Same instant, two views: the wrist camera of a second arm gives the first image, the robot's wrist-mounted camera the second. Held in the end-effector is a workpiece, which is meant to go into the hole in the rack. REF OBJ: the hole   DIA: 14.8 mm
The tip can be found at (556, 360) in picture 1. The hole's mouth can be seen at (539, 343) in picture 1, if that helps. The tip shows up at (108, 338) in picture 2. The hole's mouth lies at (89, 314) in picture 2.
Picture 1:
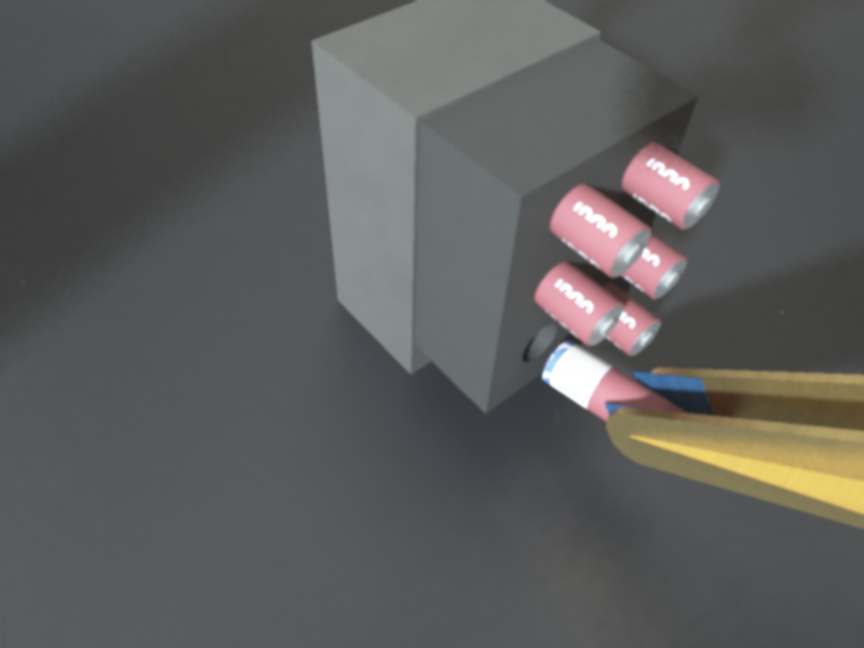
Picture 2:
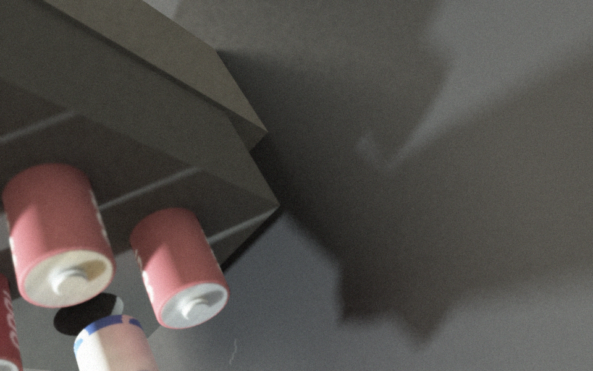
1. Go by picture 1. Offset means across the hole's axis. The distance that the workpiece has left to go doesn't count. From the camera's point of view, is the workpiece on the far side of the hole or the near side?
The far side
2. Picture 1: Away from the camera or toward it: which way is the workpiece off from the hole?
away
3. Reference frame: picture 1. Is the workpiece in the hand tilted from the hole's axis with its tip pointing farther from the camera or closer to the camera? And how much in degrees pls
0.8° closer
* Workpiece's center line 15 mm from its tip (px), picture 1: (598, 387)
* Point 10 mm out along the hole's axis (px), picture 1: (564, 364)
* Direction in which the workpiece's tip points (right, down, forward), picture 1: [-0.73, -0.49, 0.47]
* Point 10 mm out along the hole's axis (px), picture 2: (99, 353)
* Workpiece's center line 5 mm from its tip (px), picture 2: (114, 355)
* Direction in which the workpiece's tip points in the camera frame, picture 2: [-0.47, -0.55, 0.69]
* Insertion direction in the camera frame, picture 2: [-0.43, -0.66, 0.61]
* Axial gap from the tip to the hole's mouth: 6.7 mm
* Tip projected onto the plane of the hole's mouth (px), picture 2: (101, 313)
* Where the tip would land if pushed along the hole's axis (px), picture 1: (541, 346)
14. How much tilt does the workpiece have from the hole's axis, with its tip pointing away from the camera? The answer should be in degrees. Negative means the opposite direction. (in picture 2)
7.9
